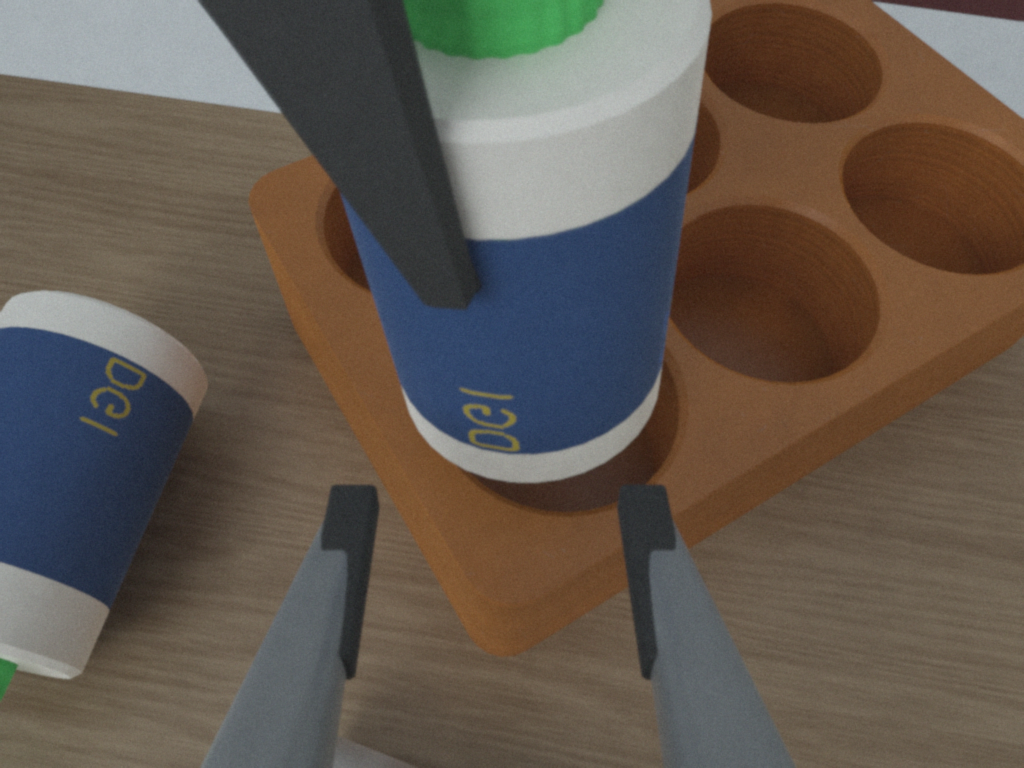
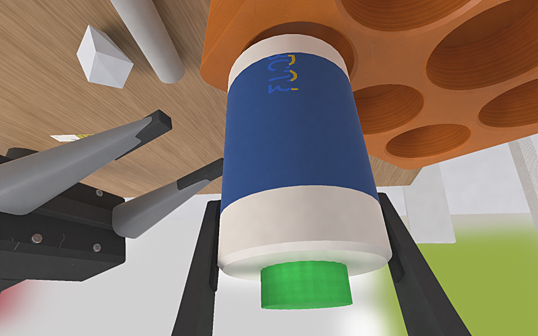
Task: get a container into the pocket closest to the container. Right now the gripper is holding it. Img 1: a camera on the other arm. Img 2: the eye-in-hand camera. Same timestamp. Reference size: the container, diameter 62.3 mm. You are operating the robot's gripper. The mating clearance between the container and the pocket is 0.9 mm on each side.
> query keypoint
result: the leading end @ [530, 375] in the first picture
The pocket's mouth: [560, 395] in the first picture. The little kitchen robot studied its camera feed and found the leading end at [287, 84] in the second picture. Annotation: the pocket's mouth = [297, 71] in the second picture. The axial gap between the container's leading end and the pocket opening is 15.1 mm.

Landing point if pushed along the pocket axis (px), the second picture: [287, 62]
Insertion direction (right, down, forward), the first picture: [-0.02, 0.49, 0.87]
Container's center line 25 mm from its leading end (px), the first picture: [525, 308]
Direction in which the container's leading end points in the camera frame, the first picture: [0.08, 0.58, 0.81]

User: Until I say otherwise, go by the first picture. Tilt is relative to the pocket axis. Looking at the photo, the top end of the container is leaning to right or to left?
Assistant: left

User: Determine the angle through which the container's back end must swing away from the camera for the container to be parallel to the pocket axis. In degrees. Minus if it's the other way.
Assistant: -5

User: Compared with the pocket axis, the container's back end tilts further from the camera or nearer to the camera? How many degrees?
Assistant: 5 degrees further
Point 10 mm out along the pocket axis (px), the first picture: [563, 376]

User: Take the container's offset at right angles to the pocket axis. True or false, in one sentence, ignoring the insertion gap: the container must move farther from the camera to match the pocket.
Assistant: True, it must move farther from the camera.

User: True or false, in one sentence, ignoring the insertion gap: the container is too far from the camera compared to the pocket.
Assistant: False, it is not too far from the camera.
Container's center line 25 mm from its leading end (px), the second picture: [290, 121]
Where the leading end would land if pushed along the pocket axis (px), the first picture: [527, 404]
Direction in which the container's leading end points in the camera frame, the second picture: [-0.03, -0.86, 0.50]
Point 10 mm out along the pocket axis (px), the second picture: [297, 85]
